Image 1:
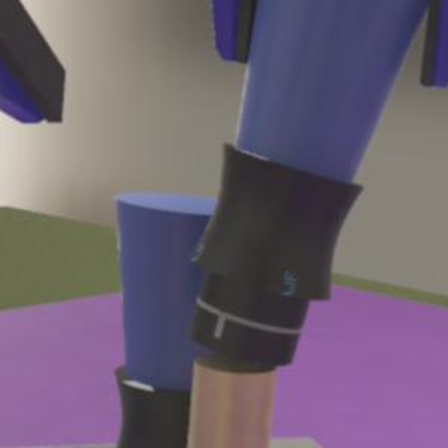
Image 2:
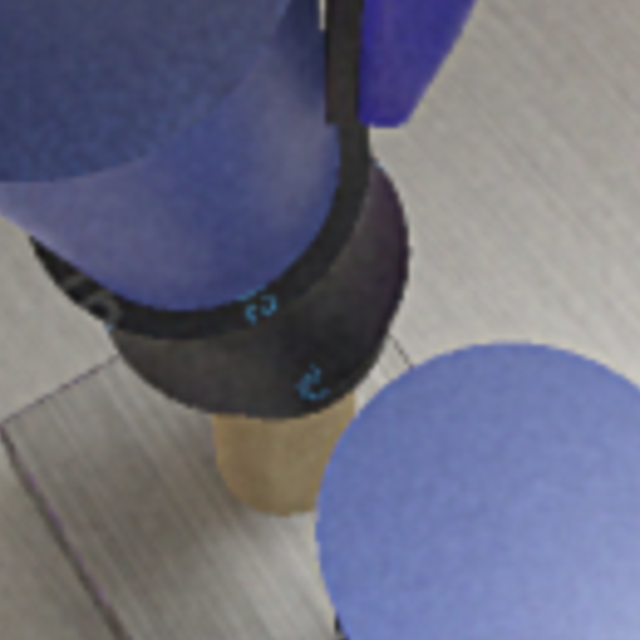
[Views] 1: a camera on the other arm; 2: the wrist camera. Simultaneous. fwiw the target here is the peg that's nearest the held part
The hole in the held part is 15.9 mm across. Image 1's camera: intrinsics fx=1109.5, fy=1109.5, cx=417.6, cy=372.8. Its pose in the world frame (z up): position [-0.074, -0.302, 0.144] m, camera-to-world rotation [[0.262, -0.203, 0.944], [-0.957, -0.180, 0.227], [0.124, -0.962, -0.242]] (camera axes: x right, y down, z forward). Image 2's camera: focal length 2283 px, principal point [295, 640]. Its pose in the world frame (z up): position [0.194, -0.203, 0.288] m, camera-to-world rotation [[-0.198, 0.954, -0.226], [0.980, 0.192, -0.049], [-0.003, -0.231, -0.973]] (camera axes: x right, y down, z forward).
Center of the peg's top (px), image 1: [236, 363]
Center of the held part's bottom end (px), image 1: [240, 348]
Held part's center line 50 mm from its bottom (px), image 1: [315, 91]
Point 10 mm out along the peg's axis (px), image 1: [240, 311]
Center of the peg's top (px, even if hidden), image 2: [280, 284]
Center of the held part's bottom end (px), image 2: [281, 312]
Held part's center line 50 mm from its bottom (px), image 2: [147, 93]
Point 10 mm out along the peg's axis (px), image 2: [279, 241]
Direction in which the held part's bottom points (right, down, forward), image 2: [0.18, 0.17, 0.97]
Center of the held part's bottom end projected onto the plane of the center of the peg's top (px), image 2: [282, 320]
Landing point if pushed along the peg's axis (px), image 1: [239, 358]
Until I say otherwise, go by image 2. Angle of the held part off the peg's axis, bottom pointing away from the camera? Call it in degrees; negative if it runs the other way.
3
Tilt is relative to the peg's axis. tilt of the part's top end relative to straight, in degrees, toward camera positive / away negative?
+3°
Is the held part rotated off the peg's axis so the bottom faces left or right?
Right
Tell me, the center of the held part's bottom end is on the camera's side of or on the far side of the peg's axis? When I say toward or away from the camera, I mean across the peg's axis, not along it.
Camera's side
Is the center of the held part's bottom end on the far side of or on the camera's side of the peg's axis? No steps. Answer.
Camera's side
